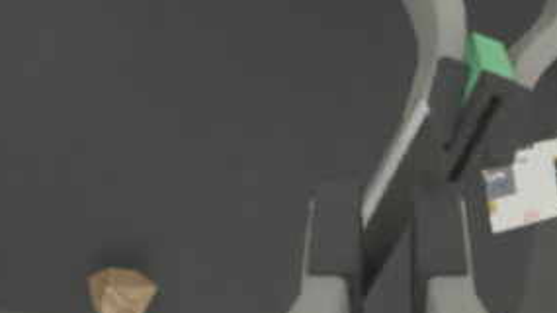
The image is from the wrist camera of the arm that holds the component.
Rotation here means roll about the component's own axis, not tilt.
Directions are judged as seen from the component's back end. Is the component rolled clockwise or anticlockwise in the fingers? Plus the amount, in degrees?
27° clockwise
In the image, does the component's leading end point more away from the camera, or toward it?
away
